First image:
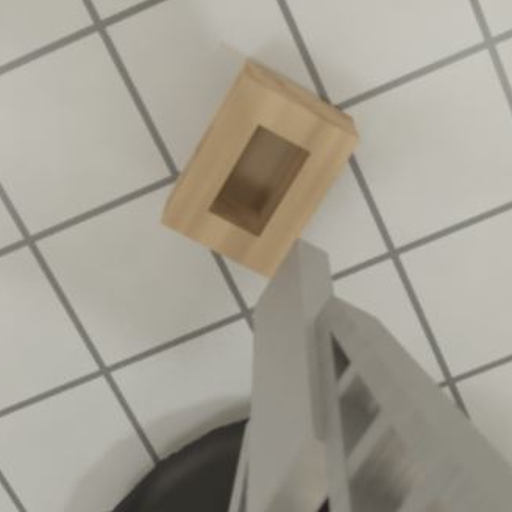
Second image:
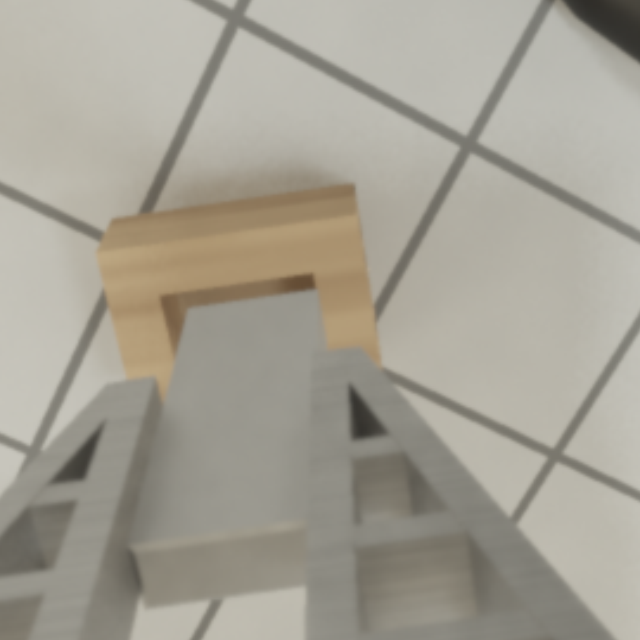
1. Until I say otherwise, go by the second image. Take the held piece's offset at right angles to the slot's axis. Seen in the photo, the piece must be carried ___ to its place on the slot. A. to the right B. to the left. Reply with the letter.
B
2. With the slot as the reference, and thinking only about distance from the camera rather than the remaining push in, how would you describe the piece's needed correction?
Further from the camera
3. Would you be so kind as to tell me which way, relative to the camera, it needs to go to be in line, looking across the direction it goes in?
Away from the camera
